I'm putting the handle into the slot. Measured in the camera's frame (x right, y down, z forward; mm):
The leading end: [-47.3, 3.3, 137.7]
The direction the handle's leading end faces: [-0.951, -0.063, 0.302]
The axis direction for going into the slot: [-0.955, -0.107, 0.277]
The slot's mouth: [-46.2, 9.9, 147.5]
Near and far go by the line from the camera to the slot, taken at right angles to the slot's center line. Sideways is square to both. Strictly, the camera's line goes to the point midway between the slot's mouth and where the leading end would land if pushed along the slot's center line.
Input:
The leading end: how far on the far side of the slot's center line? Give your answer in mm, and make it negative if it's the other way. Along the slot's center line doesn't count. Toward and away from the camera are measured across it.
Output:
-10.5

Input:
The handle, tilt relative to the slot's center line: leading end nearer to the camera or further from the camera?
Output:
Further

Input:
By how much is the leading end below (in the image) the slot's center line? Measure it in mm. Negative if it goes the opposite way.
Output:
-5.5

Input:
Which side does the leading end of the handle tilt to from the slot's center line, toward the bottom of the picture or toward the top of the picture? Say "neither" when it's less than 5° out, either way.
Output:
neither
